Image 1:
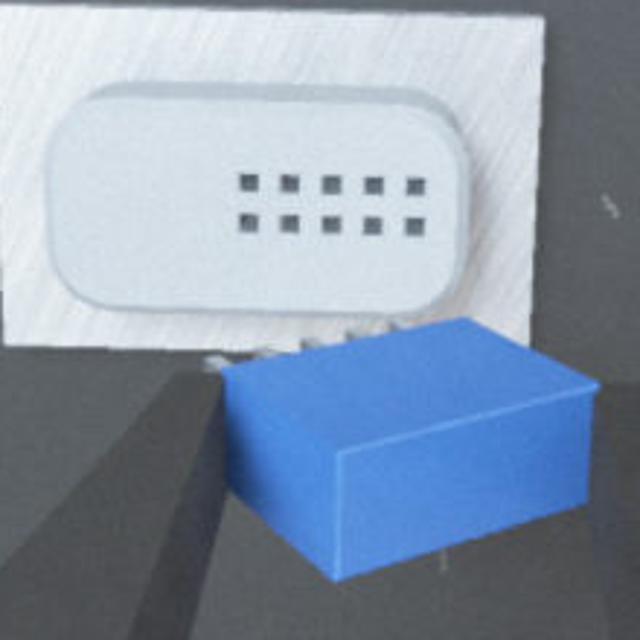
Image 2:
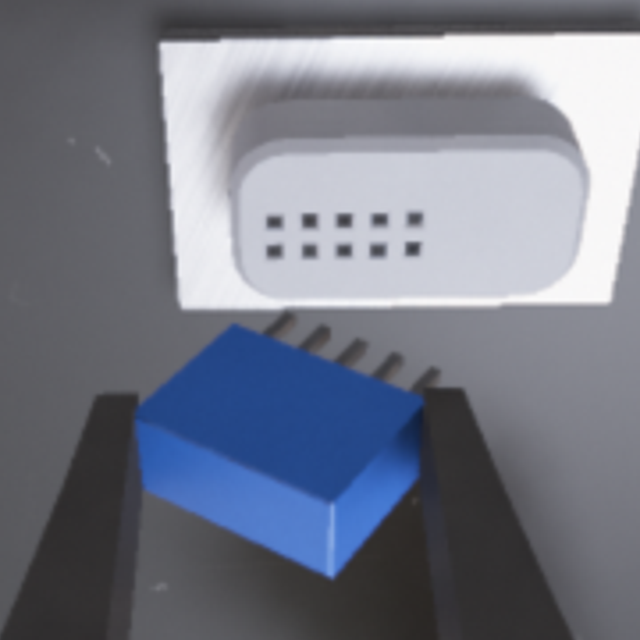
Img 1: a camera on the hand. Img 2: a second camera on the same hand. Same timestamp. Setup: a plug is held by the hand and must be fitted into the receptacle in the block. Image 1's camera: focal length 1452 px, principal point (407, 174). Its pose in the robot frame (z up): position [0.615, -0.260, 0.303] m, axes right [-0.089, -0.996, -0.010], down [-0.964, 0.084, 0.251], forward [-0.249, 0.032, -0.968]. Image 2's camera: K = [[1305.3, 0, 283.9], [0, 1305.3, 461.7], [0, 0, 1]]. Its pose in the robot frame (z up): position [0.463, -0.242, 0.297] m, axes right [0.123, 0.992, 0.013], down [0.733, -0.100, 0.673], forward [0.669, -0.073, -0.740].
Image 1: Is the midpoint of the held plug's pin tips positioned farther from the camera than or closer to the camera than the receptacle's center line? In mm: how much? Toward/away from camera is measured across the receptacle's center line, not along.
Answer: farther, 5.9 mm
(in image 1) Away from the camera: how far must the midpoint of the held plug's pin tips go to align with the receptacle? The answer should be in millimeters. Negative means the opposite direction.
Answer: -5.9
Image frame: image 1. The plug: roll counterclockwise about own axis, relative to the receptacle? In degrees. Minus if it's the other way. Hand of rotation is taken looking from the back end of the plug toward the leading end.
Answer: 0.0
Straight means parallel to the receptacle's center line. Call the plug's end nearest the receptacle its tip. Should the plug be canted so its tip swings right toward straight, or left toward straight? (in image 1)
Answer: Right
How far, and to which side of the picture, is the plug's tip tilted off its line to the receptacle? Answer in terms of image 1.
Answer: 33.3° to the left
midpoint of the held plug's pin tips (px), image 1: (306, 368)
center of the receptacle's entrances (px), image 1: (332, 206)
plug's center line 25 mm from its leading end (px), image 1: (454, 465)
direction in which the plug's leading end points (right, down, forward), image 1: [-0.55, -0.22, 0.80]
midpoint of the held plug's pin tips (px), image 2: (361, 361)
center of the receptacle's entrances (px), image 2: (344, 236)
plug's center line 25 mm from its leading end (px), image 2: (244, 479)
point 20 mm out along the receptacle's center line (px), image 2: (351, 317)
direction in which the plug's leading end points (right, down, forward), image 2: [0.55, -0.57, 0.61]
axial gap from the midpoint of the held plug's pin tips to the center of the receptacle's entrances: 37.4 mm
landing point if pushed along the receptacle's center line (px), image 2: (346, 200)
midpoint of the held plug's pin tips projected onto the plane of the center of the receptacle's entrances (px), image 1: (330, 252)
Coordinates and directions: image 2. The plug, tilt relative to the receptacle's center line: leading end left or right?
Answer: right
